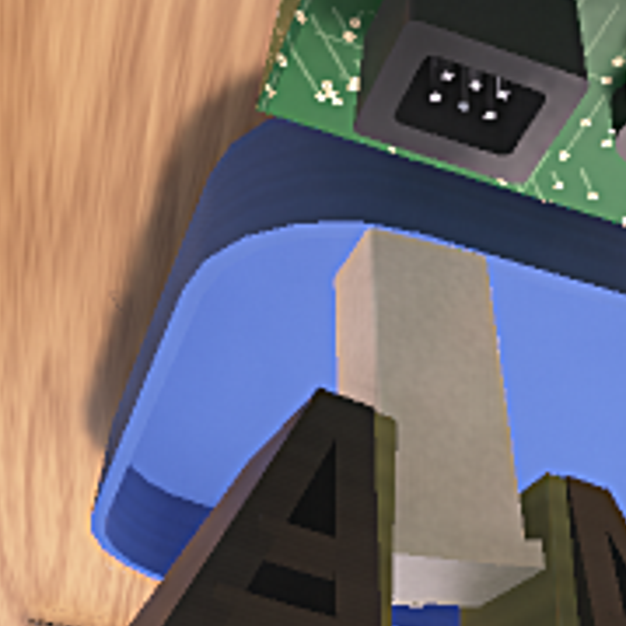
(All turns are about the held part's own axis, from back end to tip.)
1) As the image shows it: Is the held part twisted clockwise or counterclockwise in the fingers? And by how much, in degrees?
6.4° counterclockwise

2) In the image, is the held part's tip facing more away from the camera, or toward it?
Away
